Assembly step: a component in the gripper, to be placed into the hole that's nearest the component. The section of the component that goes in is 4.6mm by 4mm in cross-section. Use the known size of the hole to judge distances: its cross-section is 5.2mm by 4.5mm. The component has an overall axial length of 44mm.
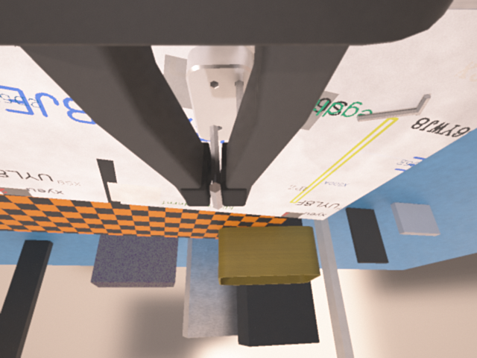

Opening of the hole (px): (214,84)
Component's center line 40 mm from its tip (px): (217,199)
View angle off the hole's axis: 43 degrees
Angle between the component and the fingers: 89 degrees
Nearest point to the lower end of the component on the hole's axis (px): (213,125)
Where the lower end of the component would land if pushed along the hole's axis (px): (214,87)
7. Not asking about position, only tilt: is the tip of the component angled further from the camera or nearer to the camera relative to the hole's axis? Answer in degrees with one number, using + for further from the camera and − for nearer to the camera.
1
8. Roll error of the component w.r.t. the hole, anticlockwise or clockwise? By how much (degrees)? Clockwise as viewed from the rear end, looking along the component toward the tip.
Hard to tell from this view: probably between 10 degrees clockwise and 26 degrees anticlockwise. I'd look again from closer, or from another side.
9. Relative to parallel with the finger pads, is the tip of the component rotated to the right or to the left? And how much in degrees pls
Left, 5 degrees
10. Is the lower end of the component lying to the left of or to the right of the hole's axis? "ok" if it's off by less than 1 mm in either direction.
ok
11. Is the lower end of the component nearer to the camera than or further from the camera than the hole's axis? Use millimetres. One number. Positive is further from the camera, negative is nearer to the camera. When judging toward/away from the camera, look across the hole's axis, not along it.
1.7
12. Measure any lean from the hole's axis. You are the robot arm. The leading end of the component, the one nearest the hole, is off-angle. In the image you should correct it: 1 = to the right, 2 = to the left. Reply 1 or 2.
1
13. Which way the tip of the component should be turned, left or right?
It should be turned to the right.
